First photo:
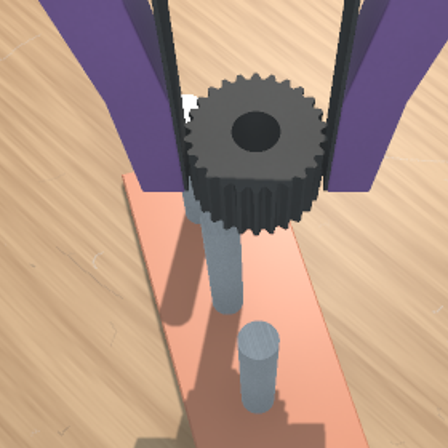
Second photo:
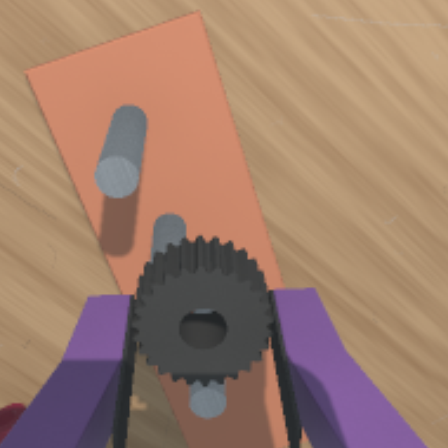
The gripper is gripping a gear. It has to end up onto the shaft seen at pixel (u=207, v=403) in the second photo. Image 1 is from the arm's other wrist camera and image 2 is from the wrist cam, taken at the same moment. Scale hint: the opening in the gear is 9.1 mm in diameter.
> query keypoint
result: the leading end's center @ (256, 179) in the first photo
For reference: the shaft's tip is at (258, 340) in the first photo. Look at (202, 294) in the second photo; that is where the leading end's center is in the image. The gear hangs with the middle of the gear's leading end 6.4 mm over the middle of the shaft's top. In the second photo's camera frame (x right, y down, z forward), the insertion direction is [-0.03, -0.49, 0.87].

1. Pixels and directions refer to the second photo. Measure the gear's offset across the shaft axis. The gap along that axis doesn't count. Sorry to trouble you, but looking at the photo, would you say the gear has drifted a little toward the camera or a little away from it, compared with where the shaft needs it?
toward
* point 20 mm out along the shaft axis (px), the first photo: (258, 291)
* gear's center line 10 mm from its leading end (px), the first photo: (256, 144)
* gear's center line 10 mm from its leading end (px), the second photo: (202, 320)
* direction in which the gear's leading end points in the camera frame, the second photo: [-0.03, -0.49, 0.87]
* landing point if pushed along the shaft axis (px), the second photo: (201, 279)
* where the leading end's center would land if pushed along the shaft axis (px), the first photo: (256, 199)
